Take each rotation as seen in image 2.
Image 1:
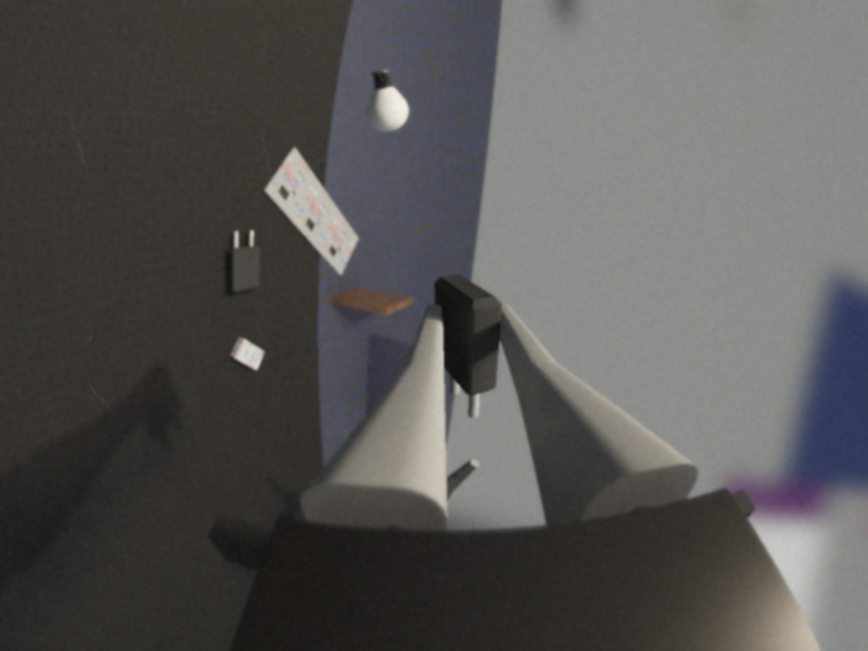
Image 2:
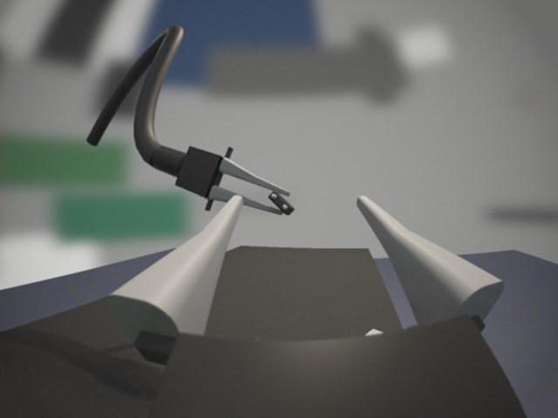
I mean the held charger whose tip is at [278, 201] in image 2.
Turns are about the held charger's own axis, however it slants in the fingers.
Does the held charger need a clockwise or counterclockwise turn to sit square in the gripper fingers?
counterclockwise
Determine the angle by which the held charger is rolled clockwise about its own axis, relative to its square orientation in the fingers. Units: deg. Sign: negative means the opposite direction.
23
